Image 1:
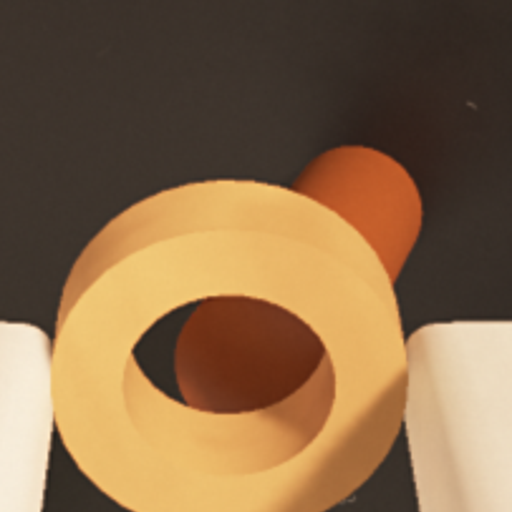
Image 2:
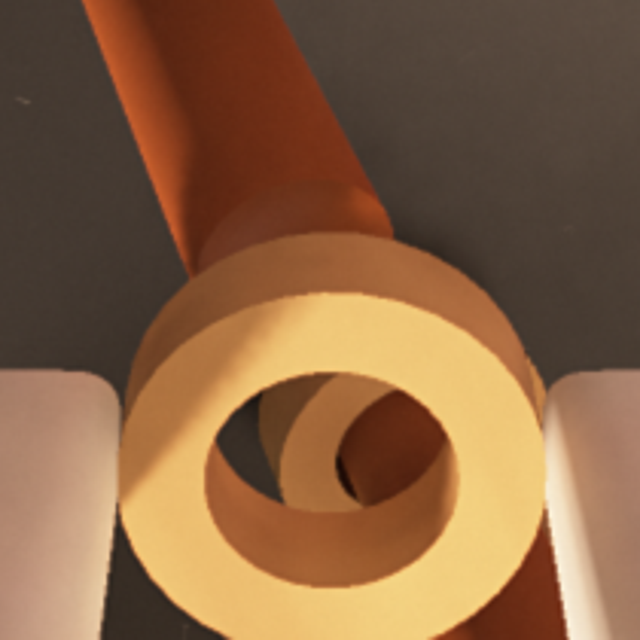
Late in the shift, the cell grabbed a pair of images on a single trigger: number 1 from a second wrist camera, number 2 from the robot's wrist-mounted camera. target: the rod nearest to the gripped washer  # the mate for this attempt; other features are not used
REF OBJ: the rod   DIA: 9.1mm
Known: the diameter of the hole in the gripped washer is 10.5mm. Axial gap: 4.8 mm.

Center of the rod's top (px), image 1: [254, 370]
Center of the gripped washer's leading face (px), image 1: [228, 329]
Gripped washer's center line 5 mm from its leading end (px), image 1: [229, 384]
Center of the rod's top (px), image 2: [295, 264]
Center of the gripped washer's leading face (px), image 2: [330, 410]
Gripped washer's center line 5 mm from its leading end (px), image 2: [331, 478]
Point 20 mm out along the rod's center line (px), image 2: [447, 598]
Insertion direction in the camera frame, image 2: [-0.28, -0.47, 0.84]
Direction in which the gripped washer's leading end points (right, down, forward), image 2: [0.00, -0.34, 0.94]
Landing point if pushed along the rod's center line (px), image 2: [299, 340]
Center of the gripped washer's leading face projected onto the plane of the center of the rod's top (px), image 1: [251, 295]
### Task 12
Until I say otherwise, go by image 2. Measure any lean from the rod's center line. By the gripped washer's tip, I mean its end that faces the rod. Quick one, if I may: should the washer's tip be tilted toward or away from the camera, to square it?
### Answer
Toward
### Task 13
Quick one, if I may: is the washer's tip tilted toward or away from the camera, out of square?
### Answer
Away
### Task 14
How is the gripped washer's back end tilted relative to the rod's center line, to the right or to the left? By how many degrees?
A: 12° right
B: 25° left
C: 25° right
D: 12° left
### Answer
D
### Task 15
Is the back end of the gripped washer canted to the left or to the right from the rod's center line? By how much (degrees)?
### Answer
Left, 12°
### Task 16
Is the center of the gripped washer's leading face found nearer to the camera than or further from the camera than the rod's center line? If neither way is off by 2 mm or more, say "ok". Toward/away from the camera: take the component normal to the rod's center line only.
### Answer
Further
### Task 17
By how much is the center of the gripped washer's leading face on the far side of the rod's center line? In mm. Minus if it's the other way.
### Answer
4.2
